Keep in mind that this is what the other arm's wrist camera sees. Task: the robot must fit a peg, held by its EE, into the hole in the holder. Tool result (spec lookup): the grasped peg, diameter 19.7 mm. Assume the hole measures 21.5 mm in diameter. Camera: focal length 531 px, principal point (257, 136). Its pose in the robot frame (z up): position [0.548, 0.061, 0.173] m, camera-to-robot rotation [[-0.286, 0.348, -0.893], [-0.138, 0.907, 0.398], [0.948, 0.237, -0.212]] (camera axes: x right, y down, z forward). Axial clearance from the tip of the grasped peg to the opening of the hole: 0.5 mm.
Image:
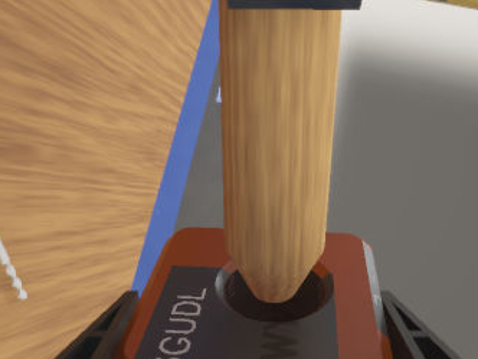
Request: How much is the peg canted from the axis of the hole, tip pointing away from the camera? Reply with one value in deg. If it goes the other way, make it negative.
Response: 5

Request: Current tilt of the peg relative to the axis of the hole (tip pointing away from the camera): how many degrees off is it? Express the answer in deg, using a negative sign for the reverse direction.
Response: 5

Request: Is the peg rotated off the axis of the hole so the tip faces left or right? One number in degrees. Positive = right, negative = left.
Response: -1

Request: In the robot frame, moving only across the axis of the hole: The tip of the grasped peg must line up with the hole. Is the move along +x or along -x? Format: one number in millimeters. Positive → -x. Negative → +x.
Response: 2

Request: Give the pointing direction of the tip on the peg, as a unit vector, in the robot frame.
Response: [-0.07, 0.99, 0.12]

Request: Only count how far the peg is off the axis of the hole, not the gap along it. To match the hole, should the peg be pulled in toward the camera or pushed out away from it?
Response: Pushed out

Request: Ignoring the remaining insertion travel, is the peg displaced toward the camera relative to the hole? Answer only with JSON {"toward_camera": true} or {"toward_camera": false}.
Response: {"toward_camera": true}

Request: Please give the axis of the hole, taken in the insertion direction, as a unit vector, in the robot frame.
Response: [0.00, 0.99, 0.15]

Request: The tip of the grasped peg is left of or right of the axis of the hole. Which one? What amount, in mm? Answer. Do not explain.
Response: 0 mm
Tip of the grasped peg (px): (273, 286)
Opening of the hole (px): (274, 281)
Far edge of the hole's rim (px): (274, 253)
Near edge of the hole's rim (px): (274, 316)
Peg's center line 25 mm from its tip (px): (275, 181)
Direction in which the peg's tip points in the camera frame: [-0.01, 0.90, 0.44]
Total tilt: 5°
